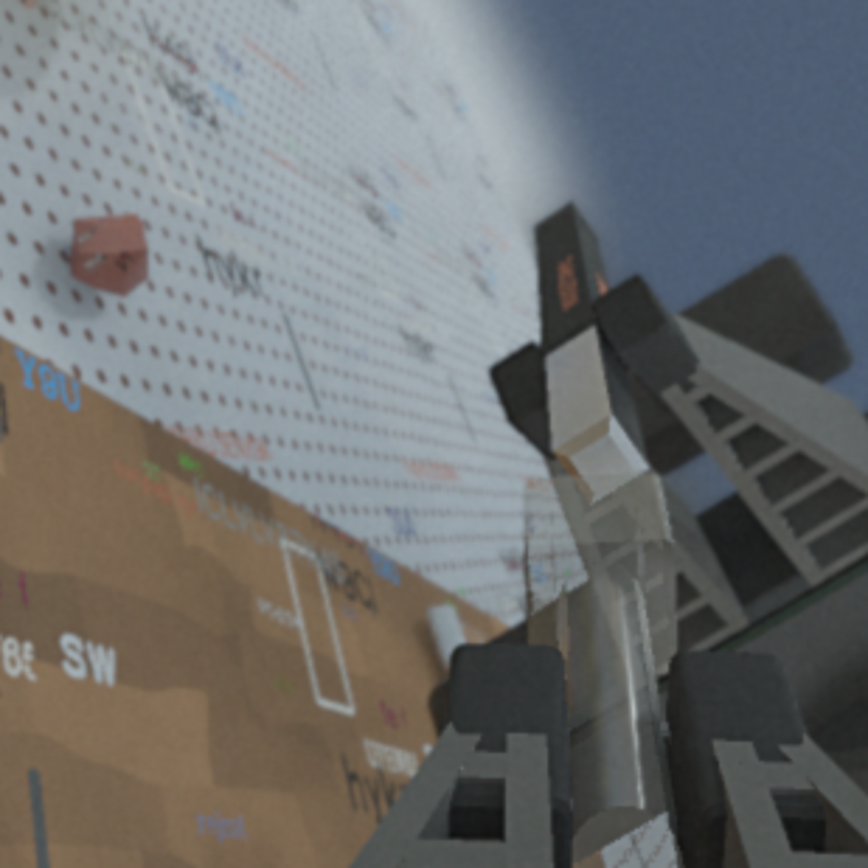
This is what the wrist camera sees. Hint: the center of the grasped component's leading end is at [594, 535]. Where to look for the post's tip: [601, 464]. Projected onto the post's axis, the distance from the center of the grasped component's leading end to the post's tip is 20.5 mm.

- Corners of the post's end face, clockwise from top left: [568, 458], [608, 433], [634, 470], [594, 494]
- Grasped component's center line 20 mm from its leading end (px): [604, 648]
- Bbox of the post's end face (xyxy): [568, 433, 634, 494]
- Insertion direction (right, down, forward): [0.01, -0.21, 0.98]
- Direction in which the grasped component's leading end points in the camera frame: [0.02, -0.25, 0.97]
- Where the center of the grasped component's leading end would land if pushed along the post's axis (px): [584, 455]
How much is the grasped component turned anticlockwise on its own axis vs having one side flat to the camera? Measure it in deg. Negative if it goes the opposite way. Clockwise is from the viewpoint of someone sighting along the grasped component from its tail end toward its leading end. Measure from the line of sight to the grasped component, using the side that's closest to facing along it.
-2
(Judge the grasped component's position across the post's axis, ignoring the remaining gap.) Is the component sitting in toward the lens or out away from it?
in
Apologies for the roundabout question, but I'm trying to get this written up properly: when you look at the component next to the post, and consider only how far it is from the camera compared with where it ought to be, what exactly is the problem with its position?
It's too close to the camera
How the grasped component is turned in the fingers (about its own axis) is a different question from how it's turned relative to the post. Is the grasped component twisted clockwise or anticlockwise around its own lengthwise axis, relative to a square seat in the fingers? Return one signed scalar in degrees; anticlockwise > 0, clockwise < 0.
+5
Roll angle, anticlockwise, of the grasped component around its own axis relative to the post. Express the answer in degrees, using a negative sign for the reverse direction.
-31
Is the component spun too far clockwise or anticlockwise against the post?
clockwise
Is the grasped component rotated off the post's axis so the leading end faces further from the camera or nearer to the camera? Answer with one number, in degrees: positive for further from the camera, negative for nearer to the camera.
-2
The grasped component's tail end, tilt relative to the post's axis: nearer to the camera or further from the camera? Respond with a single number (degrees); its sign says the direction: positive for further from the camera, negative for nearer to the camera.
+2
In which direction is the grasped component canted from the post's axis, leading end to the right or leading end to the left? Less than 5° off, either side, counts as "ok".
ok
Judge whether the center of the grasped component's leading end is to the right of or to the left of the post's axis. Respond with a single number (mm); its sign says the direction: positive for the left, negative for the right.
+1.8
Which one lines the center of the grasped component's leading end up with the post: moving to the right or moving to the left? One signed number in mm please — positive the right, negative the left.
+1.8
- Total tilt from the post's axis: 2°
